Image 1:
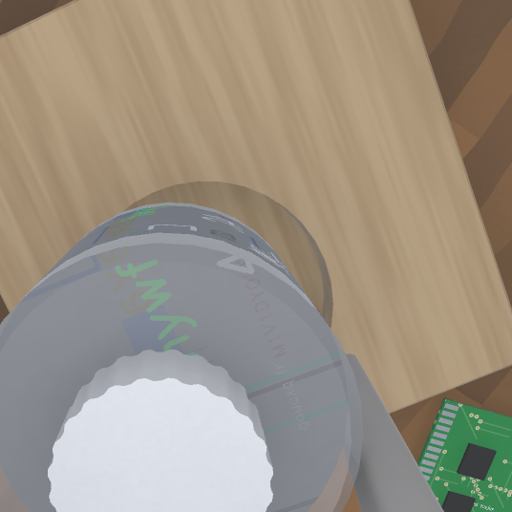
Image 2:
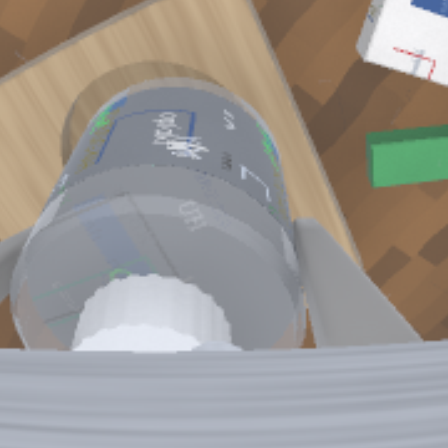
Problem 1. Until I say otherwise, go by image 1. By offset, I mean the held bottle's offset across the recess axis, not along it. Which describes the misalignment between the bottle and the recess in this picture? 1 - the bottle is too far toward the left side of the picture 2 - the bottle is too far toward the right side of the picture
1
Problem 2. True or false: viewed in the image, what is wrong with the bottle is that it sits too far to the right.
False
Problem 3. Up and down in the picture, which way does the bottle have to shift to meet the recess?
Up
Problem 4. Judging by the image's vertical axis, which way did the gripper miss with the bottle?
Down
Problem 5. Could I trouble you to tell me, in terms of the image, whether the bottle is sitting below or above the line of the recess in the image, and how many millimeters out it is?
Below, 1.7 mm
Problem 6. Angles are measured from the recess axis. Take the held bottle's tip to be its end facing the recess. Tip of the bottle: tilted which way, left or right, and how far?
2° to the right
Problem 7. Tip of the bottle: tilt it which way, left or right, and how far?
2° to the left
